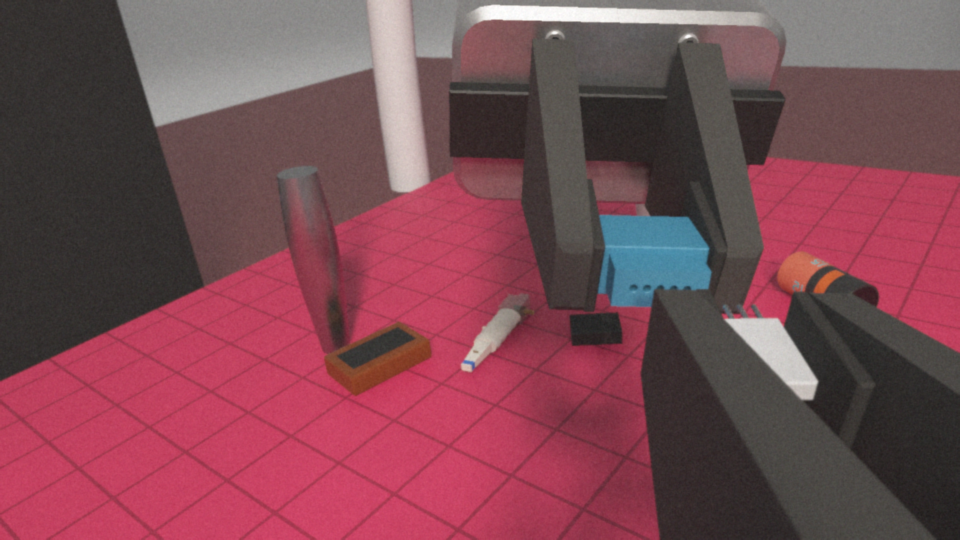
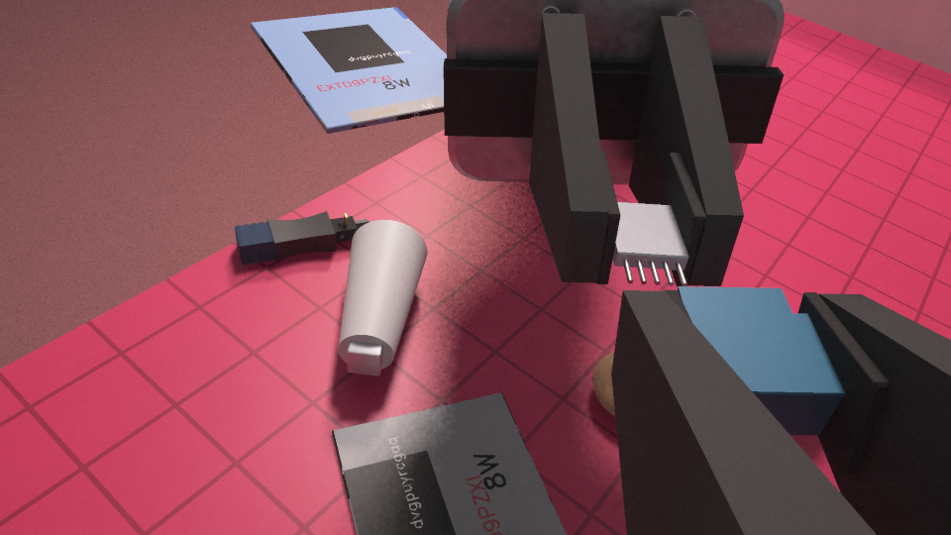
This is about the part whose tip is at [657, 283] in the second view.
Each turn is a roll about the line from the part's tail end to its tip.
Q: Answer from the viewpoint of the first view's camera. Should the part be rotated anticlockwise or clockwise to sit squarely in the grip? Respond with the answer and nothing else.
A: Clockwise

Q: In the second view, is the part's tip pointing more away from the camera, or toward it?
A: Toward

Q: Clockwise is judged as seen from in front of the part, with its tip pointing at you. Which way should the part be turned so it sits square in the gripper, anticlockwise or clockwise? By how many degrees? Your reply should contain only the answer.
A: 3° anticlockwise

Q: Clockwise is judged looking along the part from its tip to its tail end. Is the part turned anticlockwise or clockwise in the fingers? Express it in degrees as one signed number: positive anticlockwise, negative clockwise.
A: -3
